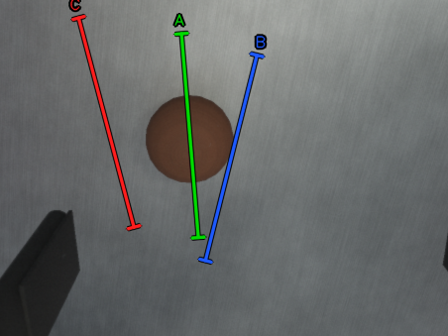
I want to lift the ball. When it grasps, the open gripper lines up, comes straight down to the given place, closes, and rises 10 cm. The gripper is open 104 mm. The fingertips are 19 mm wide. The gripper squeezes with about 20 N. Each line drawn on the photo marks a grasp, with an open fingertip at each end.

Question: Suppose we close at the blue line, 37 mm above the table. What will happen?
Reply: It slips out as the fingers close.
